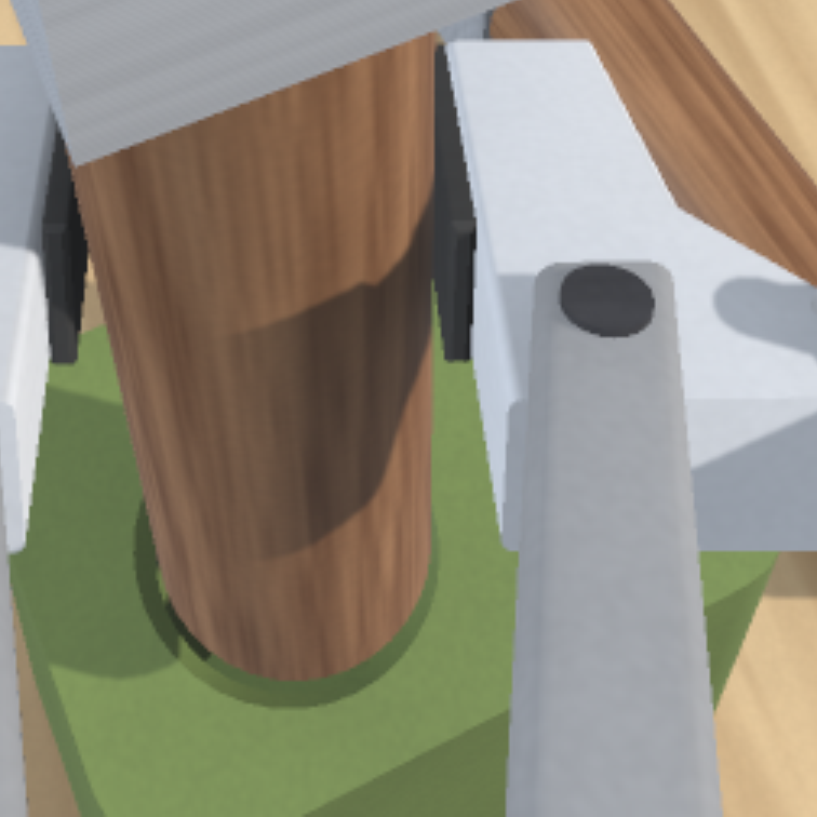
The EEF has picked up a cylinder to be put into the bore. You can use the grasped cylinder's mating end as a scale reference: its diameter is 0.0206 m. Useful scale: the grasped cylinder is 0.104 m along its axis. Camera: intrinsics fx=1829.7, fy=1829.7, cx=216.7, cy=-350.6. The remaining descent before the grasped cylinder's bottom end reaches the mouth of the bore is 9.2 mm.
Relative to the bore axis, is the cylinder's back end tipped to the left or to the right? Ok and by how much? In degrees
left, 2°
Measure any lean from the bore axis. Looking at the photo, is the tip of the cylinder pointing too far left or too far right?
It's pointing too far right.
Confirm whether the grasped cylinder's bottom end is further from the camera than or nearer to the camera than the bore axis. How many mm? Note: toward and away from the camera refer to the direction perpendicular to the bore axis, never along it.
nearer, 3.2 mm
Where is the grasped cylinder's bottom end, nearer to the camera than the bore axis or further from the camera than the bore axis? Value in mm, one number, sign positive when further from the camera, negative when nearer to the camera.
-3.2
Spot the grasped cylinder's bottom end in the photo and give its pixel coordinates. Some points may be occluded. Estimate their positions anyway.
[293, 532]
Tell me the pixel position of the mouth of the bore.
[286, 542]
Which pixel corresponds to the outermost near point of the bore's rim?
[287, 684]
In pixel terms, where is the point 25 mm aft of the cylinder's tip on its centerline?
[276, 370]
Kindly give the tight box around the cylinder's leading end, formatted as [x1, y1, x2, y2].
[157, 400, 430, 680]
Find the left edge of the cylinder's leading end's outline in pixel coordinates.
[157, 534]
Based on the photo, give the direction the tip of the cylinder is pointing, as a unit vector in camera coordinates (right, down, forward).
[0.07, 0.75, 0.66]
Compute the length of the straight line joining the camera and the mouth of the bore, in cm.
16.3 cm
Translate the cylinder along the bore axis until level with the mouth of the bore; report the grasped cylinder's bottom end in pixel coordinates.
[293, 583]
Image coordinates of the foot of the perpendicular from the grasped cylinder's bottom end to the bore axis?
[285, 490]
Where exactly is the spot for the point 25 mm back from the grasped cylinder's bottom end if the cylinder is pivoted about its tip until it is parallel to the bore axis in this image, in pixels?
[292, 369]
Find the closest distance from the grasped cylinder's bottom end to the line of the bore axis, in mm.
3.2 mm
